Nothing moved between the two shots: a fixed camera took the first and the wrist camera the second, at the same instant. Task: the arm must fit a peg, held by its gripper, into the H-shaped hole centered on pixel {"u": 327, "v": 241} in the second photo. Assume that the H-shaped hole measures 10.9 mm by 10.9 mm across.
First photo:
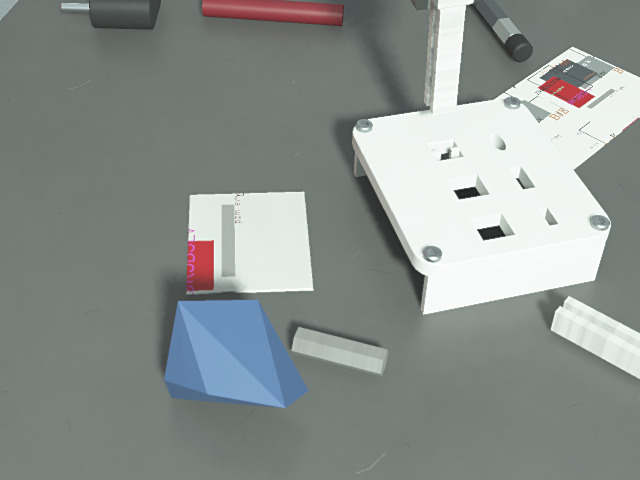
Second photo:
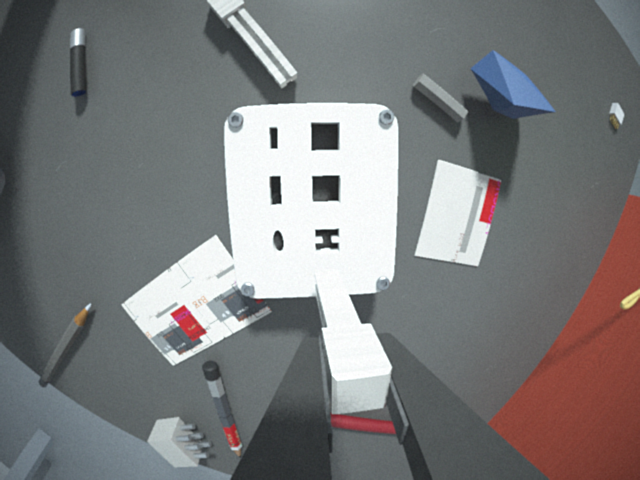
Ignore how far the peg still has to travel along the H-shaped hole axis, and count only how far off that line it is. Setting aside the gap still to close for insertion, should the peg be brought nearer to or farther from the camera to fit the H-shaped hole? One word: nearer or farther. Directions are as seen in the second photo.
nearer
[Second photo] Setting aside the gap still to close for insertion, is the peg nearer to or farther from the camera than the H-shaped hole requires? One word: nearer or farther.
farther
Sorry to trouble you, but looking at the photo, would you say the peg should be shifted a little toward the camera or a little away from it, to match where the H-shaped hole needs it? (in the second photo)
toward
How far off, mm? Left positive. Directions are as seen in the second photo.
4.7 mm
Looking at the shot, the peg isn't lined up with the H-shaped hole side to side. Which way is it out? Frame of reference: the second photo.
Left
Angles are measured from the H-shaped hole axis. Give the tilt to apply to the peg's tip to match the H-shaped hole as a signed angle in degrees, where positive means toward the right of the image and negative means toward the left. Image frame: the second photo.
+2°
